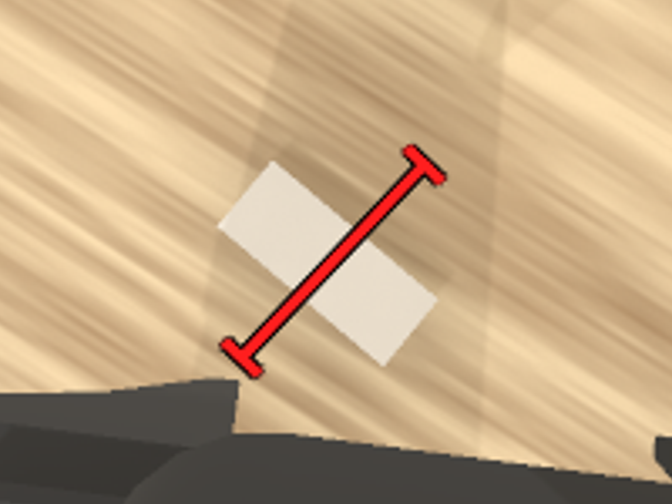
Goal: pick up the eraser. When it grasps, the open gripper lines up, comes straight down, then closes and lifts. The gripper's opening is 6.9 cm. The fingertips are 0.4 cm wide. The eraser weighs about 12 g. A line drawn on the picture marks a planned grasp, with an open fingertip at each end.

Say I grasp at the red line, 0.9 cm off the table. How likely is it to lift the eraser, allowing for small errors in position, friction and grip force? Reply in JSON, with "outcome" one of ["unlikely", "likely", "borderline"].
{"outcome": "likely"}
